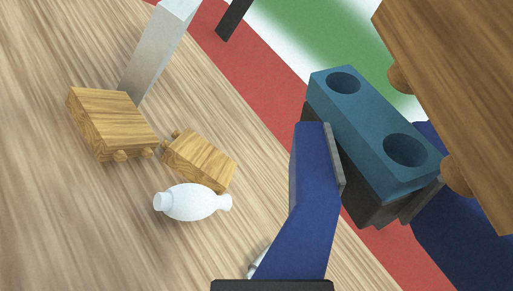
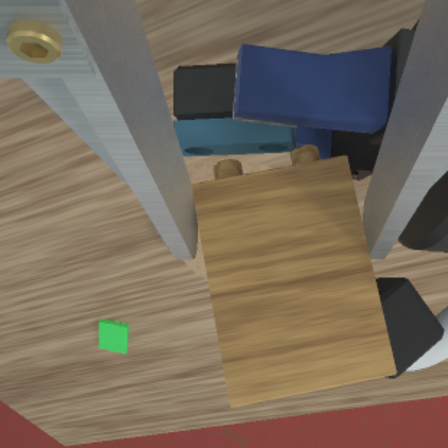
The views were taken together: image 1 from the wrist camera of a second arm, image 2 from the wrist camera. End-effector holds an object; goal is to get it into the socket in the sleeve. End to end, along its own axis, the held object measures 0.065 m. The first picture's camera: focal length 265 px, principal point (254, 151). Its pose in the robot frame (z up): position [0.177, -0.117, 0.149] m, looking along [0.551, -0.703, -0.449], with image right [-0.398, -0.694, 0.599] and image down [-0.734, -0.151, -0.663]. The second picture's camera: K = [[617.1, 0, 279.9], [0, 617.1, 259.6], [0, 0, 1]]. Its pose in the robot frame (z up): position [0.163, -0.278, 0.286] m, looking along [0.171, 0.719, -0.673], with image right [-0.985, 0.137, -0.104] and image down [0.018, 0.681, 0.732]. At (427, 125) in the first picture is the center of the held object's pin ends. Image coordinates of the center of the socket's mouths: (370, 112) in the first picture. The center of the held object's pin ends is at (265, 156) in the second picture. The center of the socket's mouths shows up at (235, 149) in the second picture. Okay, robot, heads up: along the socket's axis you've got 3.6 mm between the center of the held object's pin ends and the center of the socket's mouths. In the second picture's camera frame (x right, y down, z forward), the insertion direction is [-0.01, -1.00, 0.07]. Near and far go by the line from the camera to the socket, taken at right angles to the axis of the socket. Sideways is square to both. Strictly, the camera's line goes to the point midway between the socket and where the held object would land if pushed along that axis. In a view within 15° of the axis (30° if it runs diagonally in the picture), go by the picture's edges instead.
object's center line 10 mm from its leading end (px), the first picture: (474, 90)
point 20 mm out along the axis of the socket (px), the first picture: (417, 20)
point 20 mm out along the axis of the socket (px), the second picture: (235, 218)
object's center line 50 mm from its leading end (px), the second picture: (300, 333)
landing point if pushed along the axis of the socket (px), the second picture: (265, 144)
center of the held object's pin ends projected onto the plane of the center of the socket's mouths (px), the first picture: (418, 137)
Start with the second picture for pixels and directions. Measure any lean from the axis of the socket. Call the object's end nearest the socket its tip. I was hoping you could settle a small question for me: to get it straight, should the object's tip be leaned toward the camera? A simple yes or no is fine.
Yes
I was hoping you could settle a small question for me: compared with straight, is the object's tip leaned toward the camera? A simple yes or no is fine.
No
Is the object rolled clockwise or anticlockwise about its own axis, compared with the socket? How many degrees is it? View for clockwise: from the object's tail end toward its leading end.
clockwise, 9°
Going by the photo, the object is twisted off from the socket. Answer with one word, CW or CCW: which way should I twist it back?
CCW
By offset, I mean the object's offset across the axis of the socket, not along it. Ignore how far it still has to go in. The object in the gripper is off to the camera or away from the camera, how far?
To the camera, 6 mm.
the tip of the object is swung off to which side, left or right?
left
